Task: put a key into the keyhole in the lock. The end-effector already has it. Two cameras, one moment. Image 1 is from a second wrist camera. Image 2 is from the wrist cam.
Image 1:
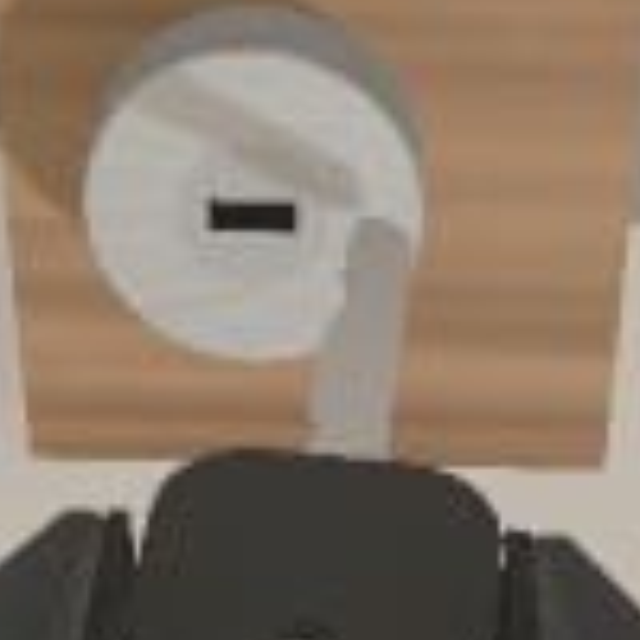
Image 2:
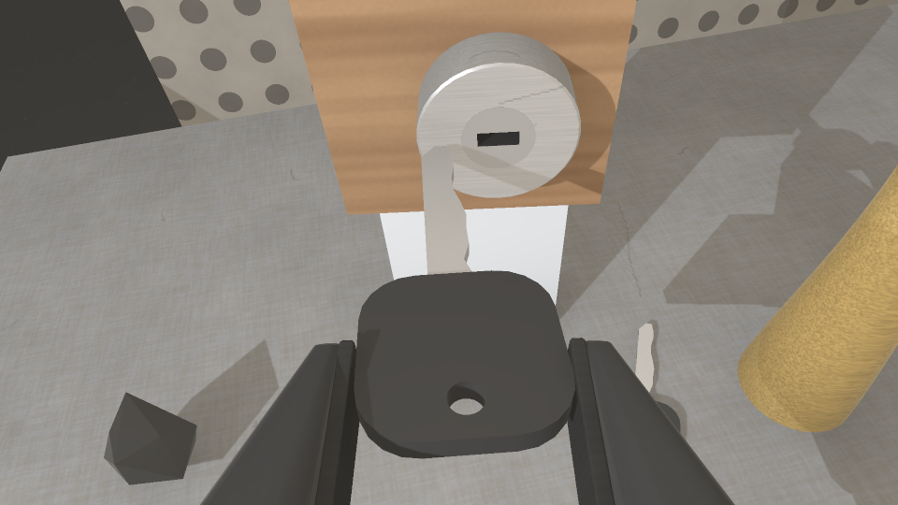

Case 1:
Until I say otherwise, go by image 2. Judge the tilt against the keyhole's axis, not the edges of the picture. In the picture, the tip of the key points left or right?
left
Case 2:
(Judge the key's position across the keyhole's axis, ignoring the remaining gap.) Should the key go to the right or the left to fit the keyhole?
It should go to the right.
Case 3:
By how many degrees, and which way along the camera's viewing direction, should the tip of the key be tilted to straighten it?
6.2° toward the camera
